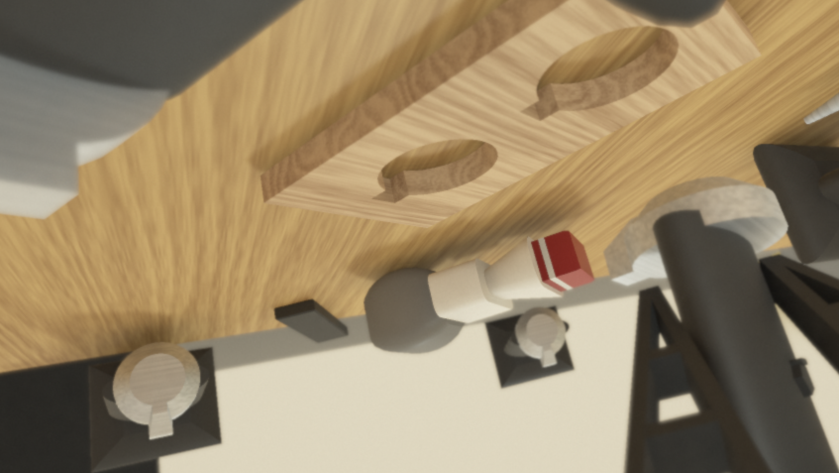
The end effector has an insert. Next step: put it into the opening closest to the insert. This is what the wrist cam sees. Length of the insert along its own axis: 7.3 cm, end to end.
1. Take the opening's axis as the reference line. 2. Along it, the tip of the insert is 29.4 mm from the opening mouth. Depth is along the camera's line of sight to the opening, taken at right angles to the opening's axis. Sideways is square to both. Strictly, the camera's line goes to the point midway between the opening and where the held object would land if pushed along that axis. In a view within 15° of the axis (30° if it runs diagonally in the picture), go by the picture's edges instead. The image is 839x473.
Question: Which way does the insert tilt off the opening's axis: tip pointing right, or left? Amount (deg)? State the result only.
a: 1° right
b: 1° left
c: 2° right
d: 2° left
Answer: c
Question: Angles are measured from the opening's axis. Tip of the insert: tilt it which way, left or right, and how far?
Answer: 2° to the left
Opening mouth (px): (606, 72)
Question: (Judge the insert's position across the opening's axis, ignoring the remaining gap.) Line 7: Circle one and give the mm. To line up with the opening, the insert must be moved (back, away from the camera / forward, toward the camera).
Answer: Forward, toward the camera, 7.7 mm
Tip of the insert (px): (690, 199)
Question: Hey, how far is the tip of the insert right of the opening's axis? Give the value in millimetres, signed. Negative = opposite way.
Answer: 6.3
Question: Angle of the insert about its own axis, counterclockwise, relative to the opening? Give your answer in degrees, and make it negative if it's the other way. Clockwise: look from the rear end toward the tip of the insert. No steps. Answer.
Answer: -1
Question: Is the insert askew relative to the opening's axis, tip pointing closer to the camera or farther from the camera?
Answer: Farther
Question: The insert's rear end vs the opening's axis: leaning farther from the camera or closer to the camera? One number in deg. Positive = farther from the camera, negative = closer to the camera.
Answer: -7
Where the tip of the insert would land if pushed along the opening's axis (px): (641, 75)
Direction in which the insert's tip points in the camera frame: [-0.16, -0.88, 0.45]
